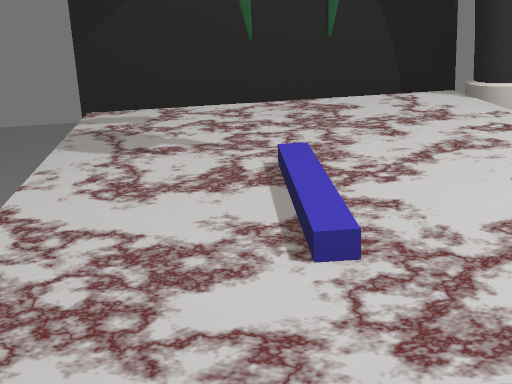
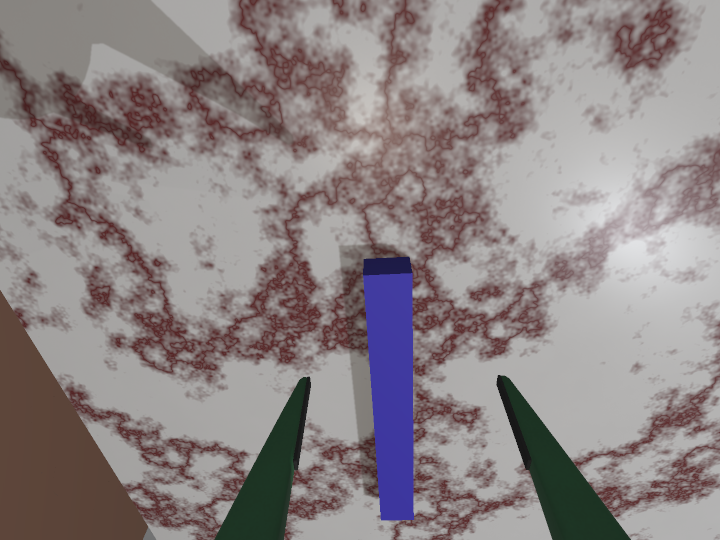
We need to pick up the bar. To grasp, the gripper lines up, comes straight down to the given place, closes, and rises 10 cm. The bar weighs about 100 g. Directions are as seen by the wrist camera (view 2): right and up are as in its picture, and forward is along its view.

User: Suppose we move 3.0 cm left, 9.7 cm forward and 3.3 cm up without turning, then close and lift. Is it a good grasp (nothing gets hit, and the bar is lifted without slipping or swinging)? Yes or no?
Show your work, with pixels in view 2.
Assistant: Open fingertips: (278, 278) and (390, 277)
Their height above the table: 0.9 cm
Way in: a finger hits the bar at (392, 283).
Answer: No
